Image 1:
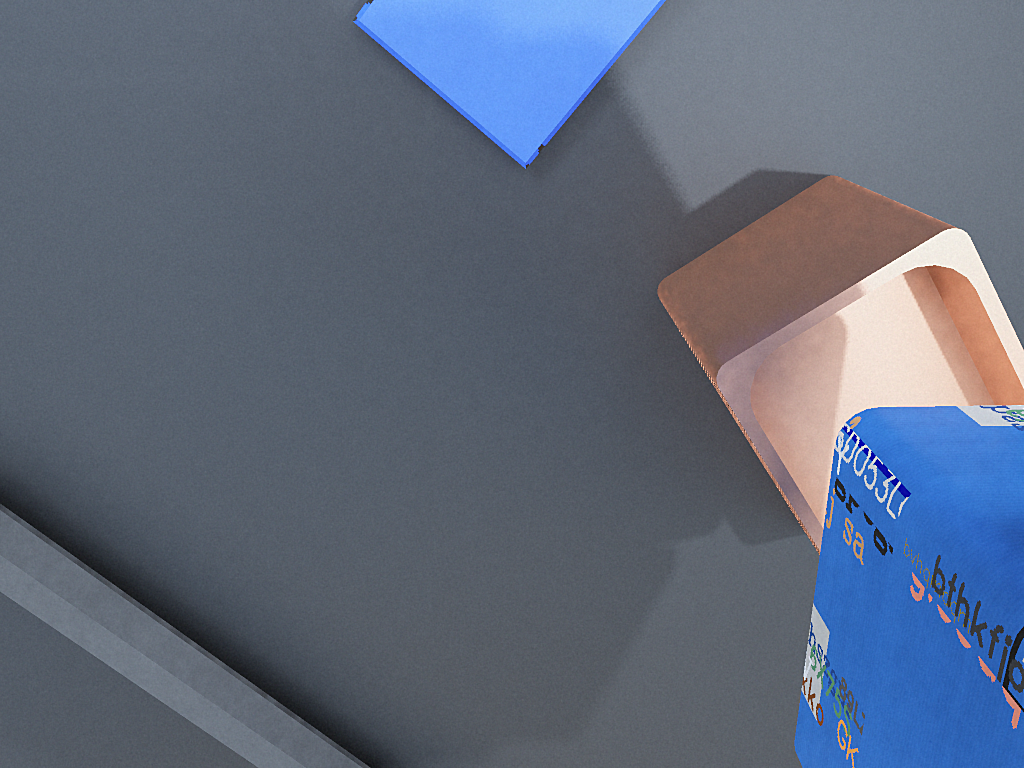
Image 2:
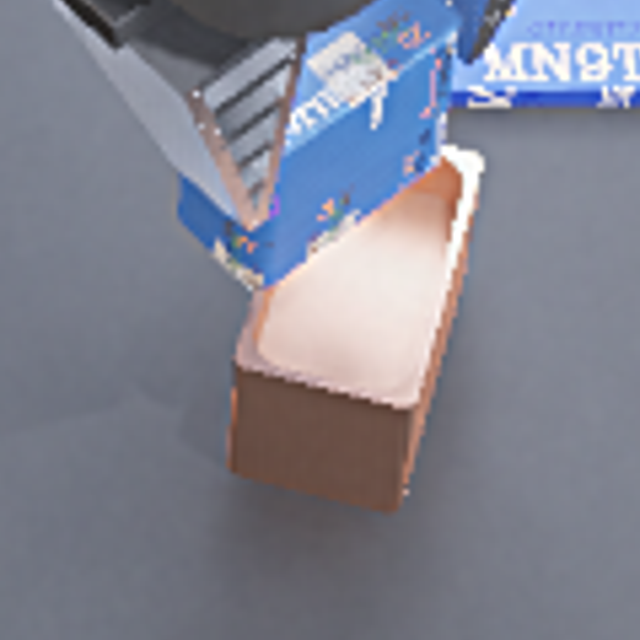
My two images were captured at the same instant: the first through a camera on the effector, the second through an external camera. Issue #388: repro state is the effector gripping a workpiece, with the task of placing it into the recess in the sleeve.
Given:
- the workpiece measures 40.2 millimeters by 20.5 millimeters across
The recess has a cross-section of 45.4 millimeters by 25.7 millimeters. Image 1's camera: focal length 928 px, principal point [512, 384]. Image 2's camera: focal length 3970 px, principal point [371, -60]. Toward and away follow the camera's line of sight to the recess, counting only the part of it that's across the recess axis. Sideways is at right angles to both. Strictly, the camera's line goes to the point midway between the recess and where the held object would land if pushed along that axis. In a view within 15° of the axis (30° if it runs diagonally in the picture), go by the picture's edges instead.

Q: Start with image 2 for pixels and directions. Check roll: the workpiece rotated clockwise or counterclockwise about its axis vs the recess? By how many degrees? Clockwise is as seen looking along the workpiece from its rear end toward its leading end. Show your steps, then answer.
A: Across its leading end, its midline runs from [268, 145] to [352, 224]
Matched to the recess, that would run from [249, 170] to [371, 199]
So it's rolled about 33° clockwise
So: Clockwise, 33°
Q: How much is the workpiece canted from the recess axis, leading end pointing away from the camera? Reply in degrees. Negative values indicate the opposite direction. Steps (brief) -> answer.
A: Leading end at [310, 185]
30 mm back along its center line: [322, 71]
If it were straight, that would be at [321, 73]
The difference has a component of 1.9 px away from the camera
At about 5.53 px/mm, that's 1.9 / 5.53 = 0.3 mm
Its rear end leans asin(0.3 / 30) = 1° that way, so its leading end points toward the camera
So: -1
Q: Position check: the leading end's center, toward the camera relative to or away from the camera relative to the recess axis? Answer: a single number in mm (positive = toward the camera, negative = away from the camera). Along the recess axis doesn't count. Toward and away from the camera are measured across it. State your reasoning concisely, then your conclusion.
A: Image 2: leading end at [310, 185], recess at [360, 258]
Image 1: leading end at [916, 597], recess at [928, 473]
Let g be the gap along the axis, d the offset away from image 2's camera, and s the offset to the right in image 2
s ≈ -9.1 mm
In image 2 it looks 10.2 mm out along the axis: 0.54 g + 0.84 d + 0.01 s = 10.2
In image 1 it looks 7.9 mm out along the axis: 0.6 g - 0.79 d + 0.06 s = 7.9
Solving: g = 16.4 mm, d = 1.7 mm
So: -1.7
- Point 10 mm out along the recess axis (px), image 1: [973, 518]
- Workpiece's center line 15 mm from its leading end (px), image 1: [997, 703]
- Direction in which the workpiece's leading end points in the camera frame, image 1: [-0.03, -0.36, 0.93]
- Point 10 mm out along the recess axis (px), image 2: [365, 223]
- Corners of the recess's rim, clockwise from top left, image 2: [317, 123], [472, 161], [406, 398], [244, 358]
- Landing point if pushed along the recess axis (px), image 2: [304, 242]
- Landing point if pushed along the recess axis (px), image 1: [851, 512]
